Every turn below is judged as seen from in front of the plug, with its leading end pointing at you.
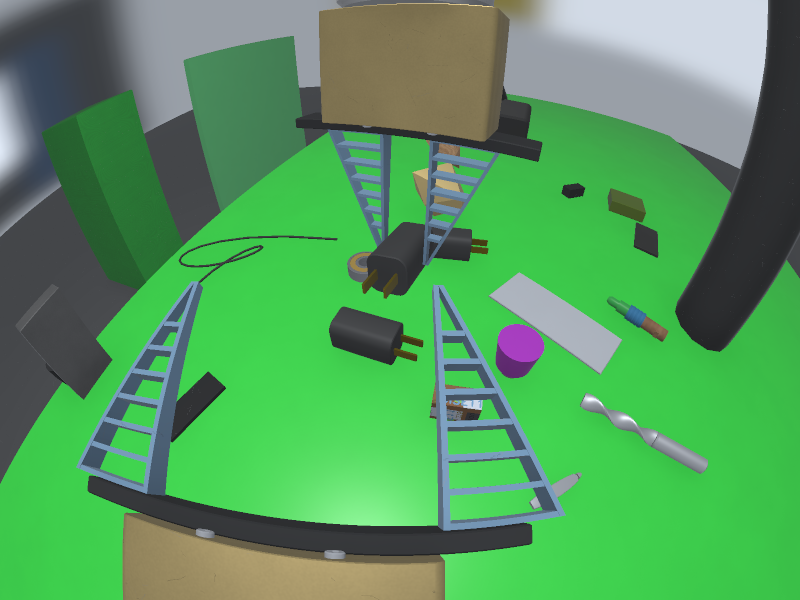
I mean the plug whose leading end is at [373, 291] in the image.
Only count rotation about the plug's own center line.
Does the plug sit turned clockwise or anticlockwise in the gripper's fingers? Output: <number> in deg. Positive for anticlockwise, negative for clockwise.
5
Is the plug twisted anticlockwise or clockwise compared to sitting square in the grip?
Anticlockwise
